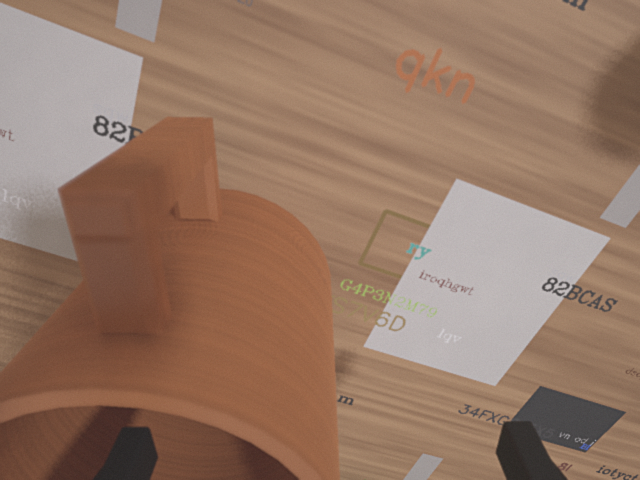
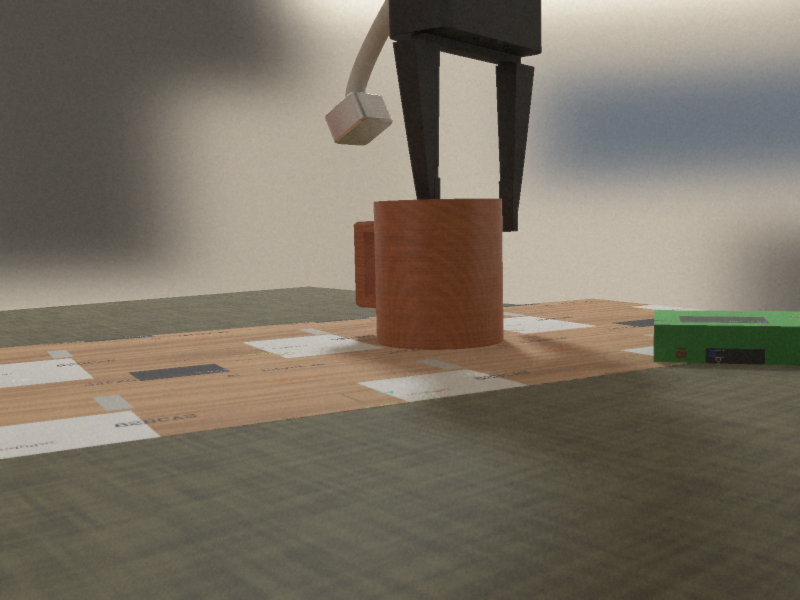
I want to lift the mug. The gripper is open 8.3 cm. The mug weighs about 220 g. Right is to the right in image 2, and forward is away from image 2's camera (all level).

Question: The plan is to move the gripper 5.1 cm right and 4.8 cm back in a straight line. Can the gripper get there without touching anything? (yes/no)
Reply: no
